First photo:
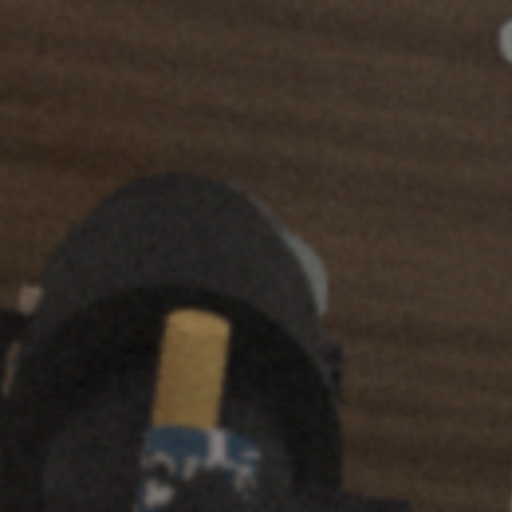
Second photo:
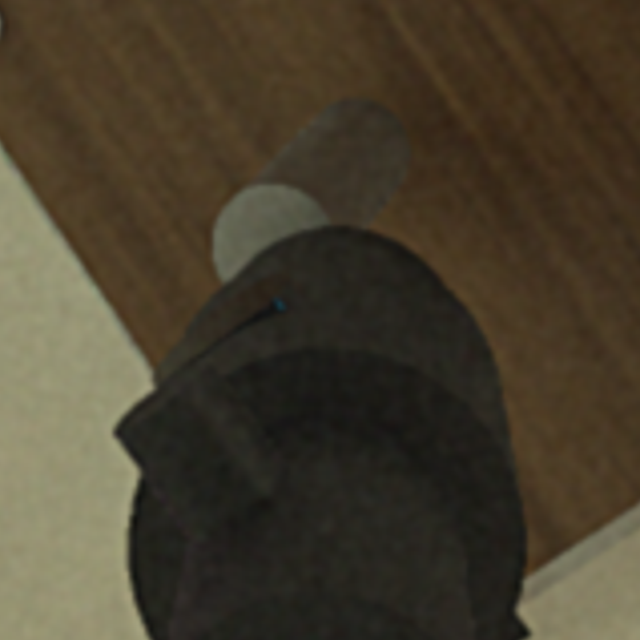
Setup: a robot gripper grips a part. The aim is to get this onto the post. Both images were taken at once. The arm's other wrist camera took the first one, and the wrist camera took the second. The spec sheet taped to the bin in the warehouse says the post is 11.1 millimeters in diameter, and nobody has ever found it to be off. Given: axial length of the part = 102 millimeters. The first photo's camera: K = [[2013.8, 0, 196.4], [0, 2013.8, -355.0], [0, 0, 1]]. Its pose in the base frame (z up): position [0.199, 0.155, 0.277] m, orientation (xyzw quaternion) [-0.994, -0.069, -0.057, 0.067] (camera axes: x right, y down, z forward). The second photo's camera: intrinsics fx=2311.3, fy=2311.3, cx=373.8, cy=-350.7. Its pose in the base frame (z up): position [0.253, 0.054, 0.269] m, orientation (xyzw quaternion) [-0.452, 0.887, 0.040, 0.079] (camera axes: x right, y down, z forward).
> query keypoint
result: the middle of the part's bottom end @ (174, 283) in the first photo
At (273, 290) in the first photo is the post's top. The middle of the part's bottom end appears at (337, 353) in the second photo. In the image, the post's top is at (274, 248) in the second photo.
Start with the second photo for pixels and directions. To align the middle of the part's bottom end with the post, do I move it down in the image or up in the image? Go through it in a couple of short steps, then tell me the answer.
Leading end at (337, 353), post at (274, 248)
Gap along the axis ≈ 2.0 mm
Pushed straight on, it lands at (341, 346)
Its miss has a component of 95.0 px down in the image
Scale that way ≈ 11.48 px/mm
Offset = 95.0 / 11.48 = 8.3 mm
=> up
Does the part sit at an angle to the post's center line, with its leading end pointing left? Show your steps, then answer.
Leading end at (337, 353)
50 mm back along its center line: (324, 589)
If it were straight, that would be at (189, 584)
The difference has a component of 133.2 px right
At about 15.15 px/mm, that's 133.2 / 15.15 = 8.8 mm
Its tail end leans asin(8.8 / 50) = 10° that way, so its leading end points left
=> yes
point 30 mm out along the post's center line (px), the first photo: (329, 357)
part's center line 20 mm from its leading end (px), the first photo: (172, 354)
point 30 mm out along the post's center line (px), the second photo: (186, 350)
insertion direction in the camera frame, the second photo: [0.18, 0.00, 0.98]
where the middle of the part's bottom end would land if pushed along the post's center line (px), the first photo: (172, 279)
